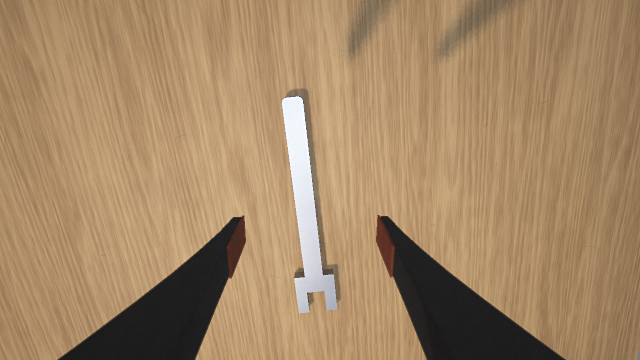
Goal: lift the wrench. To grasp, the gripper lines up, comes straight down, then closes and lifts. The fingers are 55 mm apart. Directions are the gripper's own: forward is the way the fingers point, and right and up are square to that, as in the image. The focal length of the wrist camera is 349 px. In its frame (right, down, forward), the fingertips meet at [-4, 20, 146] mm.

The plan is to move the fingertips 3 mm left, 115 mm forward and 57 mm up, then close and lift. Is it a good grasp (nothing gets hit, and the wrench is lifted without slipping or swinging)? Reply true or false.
false
